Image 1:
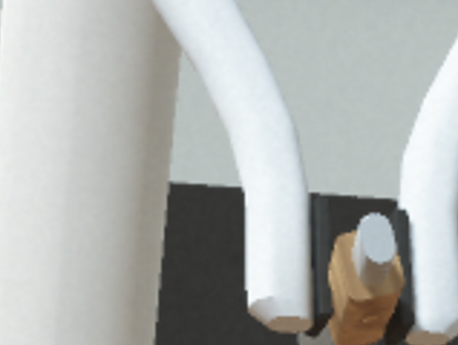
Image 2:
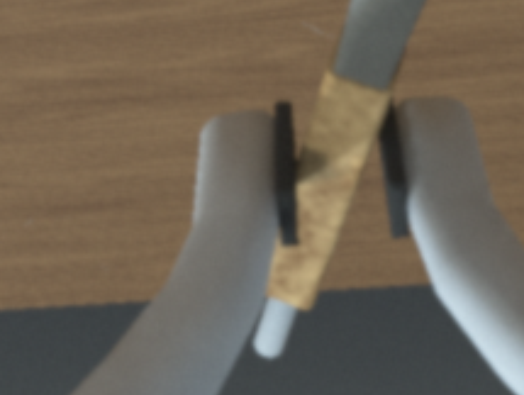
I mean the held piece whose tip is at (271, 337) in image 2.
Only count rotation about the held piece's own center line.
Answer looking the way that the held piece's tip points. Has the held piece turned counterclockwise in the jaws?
No
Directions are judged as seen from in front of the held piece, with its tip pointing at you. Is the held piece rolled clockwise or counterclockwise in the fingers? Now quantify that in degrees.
Counterclockwise, 18°
